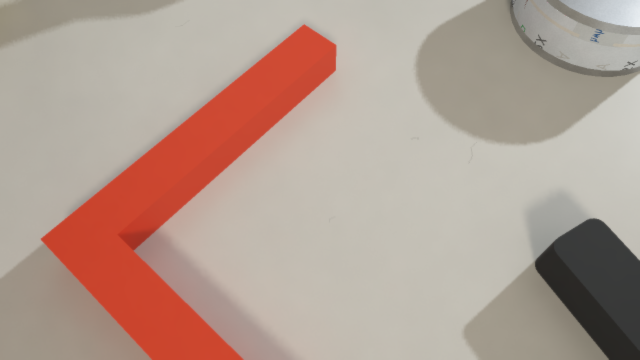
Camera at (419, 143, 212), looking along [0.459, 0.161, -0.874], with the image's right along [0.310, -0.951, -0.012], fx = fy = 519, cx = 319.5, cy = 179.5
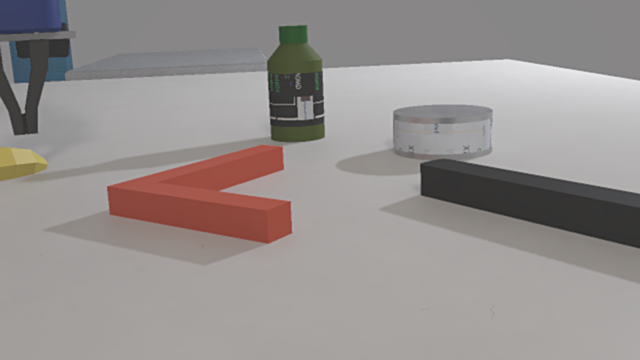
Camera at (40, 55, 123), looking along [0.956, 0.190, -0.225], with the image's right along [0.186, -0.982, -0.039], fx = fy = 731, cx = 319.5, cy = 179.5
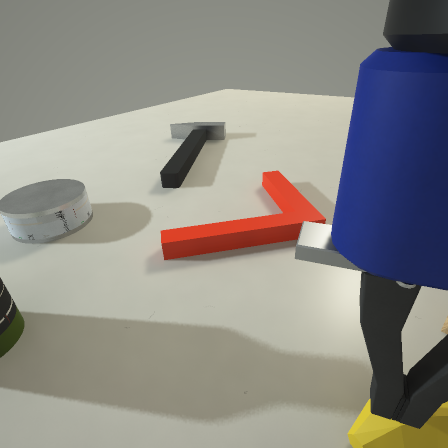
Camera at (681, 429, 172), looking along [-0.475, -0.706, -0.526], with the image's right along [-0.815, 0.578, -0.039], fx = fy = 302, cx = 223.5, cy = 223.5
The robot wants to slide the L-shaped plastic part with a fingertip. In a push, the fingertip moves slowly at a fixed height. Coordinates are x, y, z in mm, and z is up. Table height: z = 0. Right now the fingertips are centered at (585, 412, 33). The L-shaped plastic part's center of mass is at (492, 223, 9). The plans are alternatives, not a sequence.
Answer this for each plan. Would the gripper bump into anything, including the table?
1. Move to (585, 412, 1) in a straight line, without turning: Yes
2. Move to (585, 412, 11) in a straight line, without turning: Yes
